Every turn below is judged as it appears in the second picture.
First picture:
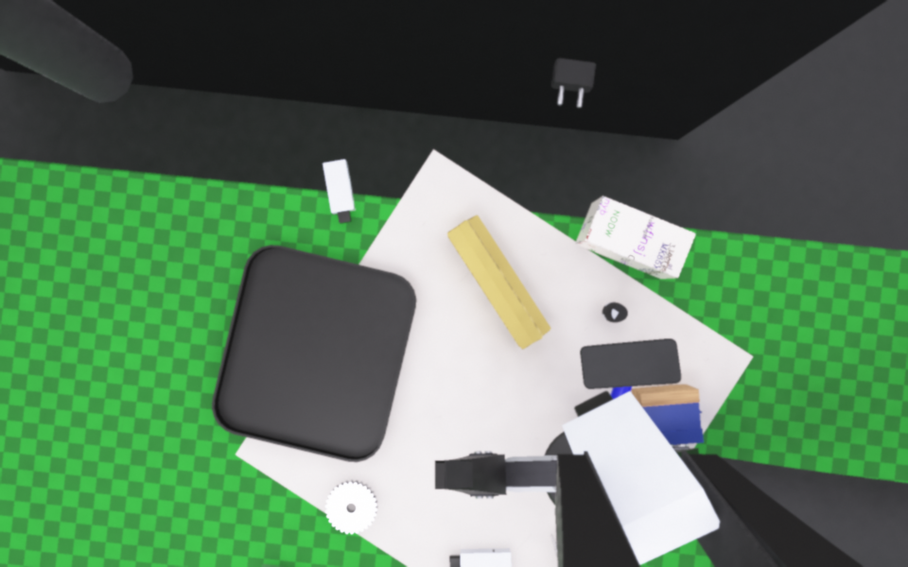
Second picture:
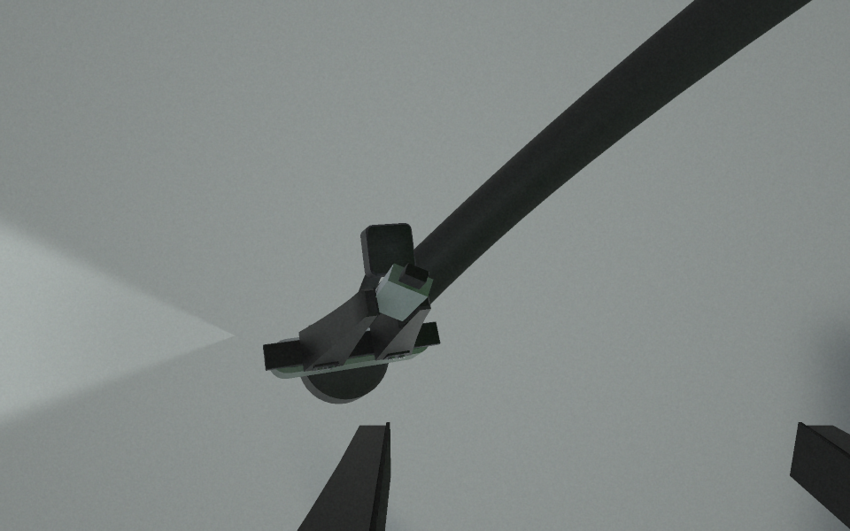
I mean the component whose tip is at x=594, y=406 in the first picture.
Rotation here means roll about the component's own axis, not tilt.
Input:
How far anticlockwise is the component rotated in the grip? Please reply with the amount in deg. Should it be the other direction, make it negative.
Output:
-29
